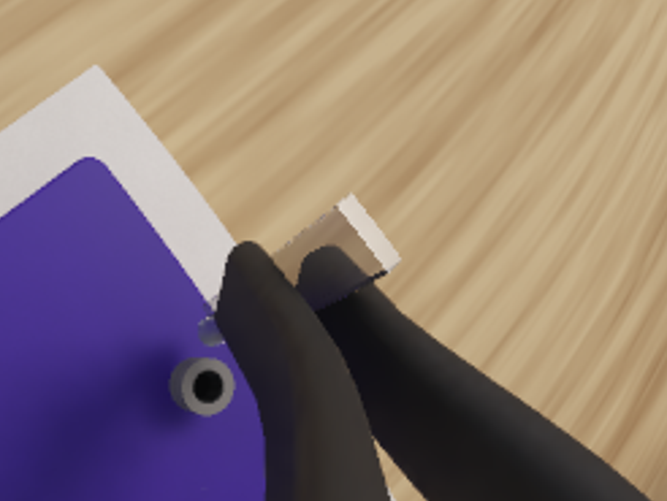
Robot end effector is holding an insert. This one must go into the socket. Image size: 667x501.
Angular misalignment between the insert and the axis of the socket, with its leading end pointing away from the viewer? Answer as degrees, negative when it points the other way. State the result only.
0.0
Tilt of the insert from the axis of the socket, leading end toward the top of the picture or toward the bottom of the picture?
down
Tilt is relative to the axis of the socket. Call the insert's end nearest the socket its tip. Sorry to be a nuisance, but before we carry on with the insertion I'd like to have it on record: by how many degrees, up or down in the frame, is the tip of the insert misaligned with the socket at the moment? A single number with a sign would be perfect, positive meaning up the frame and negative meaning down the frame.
-11.7°
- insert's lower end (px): [210, 332]
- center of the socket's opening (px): [208, 386]
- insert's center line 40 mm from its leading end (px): [335, 255]
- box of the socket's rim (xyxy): [194, 371, 222, 402]
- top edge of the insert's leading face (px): [210, 318]
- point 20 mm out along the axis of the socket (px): [258, 396]
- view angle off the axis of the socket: 21.2 deg
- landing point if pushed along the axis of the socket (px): [208, 332]
